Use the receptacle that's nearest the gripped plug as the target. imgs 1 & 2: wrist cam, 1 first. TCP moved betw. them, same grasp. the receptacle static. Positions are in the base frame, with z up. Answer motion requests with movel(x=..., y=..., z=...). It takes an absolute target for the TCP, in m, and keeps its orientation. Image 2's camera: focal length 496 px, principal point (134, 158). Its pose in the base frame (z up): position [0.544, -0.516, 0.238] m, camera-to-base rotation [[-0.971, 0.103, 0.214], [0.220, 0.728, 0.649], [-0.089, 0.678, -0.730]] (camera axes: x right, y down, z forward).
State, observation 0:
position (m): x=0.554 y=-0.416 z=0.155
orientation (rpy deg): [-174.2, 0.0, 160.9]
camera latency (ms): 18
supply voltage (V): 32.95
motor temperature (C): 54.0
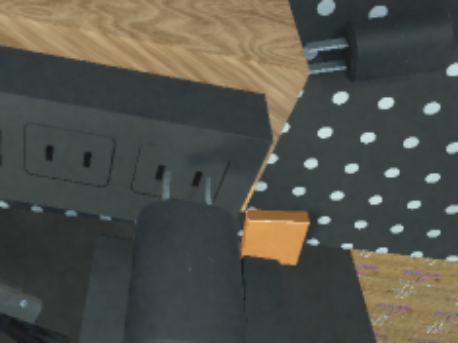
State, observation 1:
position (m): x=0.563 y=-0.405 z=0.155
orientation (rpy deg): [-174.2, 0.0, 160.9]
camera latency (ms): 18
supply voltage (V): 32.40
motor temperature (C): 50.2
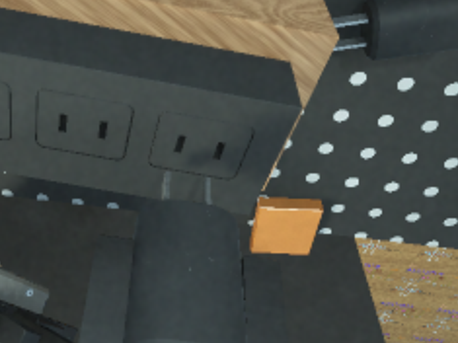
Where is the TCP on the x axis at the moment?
0.563
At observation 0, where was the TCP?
x=0.554 y=-0.416 z=0.155
